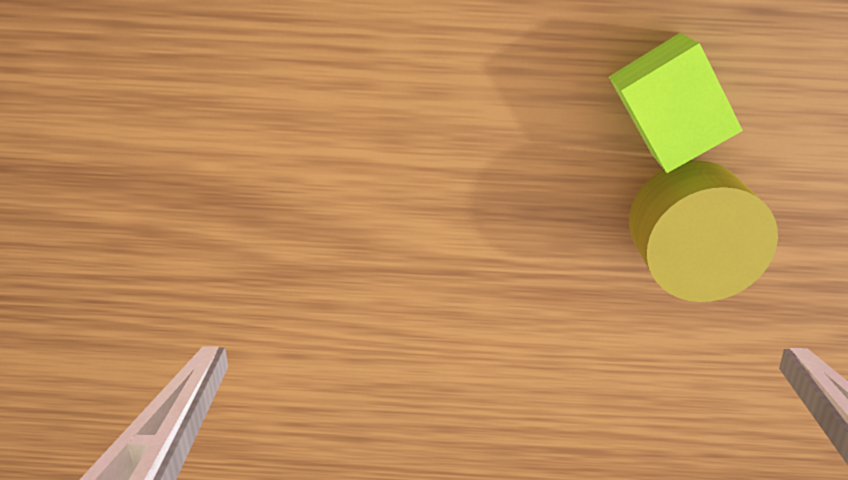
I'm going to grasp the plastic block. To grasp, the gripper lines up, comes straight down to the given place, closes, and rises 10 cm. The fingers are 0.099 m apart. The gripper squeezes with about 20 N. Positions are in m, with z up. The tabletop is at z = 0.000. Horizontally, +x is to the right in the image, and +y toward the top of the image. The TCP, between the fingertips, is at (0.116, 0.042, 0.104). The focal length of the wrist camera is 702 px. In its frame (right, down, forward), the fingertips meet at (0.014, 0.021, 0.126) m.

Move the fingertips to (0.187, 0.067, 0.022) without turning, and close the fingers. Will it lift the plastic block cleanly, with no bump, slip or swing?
No.

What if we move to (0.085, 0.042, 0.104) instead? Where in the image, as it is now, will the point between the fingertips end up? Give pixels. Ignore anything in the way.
(332, 354)

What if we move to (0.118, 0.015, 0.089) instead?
(501, 424)

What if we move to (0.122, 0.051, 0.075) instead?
(525, 243)

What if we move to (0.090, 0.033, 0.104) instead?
(358, 397)

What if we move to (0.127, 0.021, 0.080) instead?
(541, 374)

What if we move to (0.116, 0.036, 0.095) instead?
(496, 359)

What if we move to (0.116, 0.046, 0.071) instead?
(490, 253)
